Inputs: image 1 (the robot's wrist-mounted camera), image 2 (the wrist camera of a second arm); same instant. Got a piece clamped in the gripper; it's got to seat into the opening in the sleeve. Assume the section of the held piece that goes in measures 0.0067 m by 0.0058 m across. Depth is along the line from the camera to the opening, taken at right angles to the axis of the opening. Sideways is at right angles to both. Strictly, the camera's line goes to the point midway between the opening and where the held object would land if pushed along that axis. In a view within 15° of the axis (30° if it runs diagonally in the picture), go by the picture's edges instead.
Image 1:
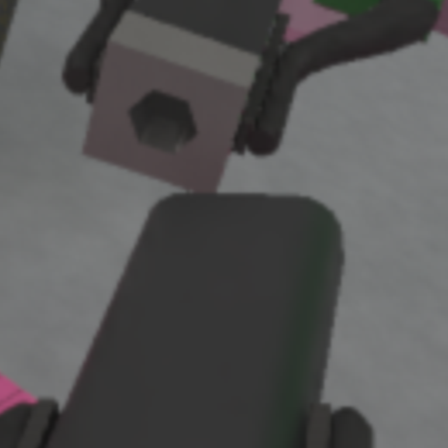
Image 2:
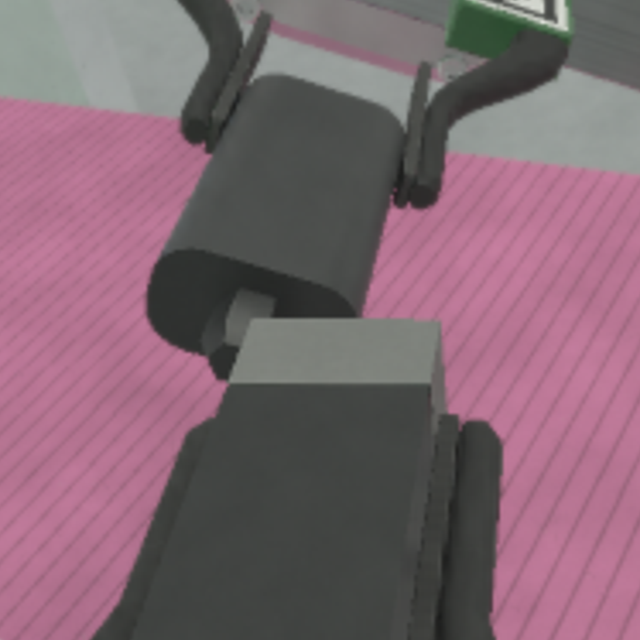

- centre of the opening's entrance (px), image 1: (163, 122)
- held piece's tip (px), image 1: (255, 210)
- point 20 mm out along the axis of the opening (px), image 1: (113, 226)
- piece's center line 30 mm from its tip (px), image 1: (197, 407)
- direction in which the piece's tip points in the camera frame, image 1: [0.09, -0.57, 0.82]
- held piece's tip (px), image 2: (234, 365)
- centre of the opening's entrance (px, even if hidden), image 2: (355, 387)
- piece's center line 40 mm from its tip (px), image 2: (318, 141)
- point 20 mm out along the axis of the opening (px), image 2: (388, 248)
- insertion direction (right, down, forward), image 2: [-0.04, 0.59, -0.81]
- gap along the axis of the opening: 6 mm
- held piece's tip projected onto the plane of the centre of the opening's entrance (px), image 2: (216, 412)
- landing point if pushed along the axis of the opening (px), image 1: (264, 180)

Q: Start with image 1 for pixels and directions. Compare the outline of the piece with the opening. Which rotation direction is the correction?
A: Clockwise

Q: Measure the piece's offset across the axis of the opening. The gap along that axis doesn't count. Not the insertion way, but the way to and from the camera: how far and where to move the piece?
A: 2 mm closer to the camera

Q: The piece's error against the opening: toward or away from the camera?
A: Away
